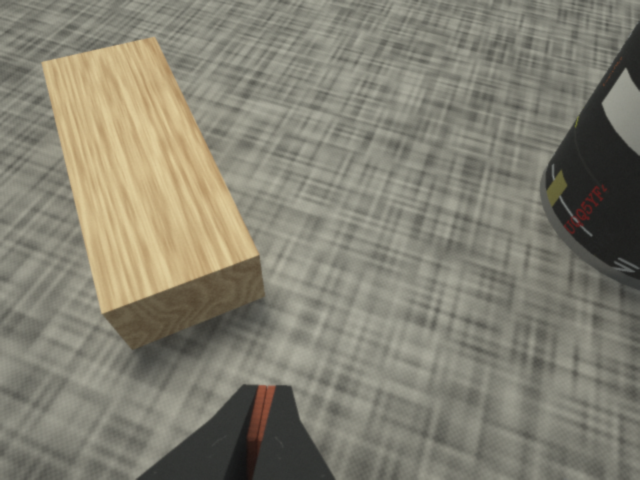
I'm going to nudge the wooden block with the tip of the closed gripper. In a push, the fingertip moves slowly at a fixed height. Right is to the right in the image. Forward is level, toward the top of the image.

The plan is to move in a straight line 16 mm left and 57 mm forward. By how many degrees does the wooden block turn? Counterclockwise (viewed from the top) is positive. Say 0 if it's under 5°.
9

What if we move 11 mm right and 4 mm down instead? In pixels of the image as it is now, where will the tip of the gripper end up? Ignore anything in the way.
(310, 408)
